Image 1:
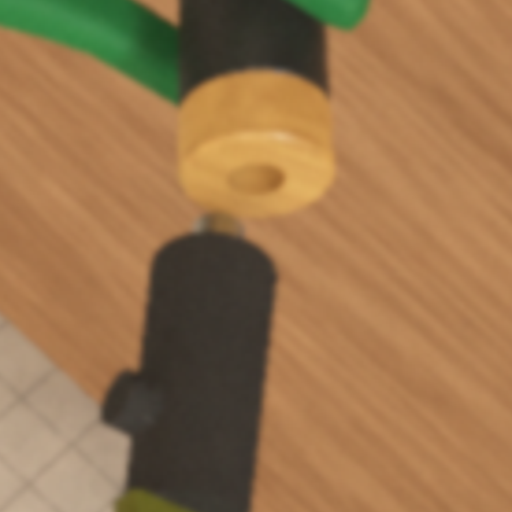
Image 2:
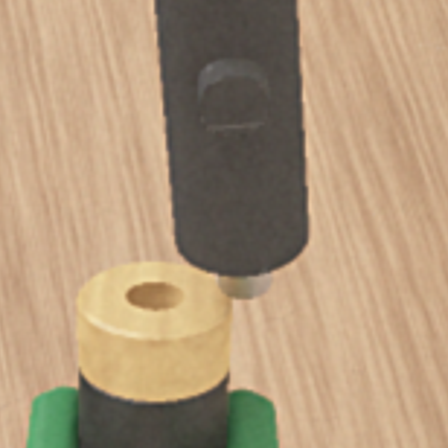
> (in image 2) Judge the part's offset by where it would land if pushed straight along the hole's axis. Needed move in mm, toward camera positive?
2.1 mm
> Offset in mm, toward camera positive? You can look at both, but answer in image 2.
-2.1 mm
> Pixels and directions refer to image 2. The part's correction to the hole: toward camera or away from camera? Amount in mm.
Toward camera, 2.1 mm.
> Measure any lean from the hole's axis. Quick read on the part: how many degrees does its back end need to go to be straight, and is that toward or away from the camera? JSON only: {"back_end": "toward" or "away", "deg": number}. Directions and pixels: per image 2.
{"back_end": "away", "deg": 12}
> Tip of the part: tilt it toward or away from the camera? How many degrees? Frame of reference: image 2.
Toward, 12°
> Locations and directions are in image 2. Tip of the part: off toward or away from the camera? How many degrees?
Away, 12°
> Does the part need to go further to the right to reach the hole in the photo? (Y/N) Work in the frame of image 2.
N
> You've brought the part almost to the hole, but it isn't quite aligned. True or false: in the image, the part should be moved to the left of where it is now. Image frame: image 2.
True
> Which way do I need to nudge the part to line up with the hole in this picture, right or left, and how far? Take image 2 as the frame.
Left, 8.7 mm
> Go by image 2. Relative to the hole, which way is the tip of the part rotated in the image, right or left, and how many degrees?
Right, 6 degrees
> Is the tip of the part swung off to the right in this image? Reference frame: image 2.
Yes.
